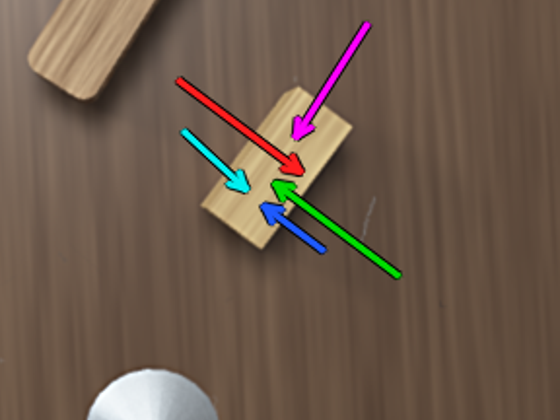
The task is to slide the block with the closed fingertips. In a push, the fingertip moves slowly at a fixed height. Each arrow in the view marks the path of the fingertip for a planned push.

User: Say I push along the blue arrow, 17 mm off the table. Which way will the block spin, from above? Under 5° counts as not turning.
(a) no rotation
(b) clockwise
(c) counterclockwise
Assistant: b
